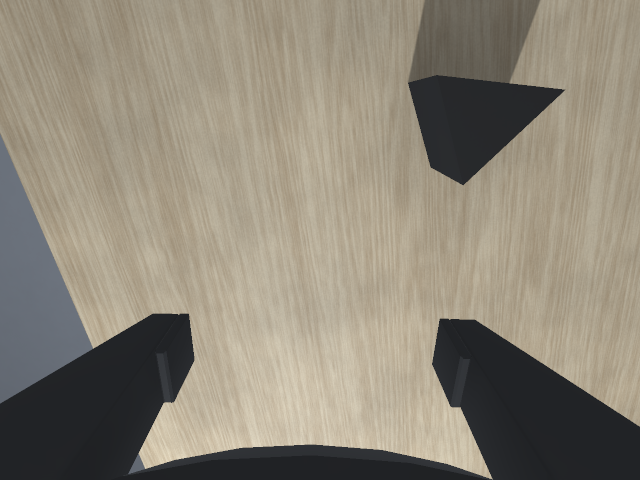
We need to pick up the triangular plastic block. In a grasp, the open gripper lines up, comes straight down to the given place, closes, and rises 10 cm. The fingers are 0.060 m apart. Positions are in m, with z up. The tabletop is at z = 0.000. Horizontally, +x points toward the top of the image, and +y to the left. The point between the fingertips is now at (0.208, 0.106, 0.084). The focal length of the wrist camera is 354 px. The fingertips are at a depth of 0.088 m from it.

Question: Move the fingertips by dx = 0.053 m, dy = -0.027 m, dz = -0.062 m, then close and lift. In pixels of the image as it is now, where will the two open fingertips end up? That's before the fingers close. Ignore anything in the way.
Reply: (306, 107) and (472, 111)

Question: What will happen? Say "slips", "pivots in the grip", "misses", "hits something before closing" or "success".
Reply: hits something before closing
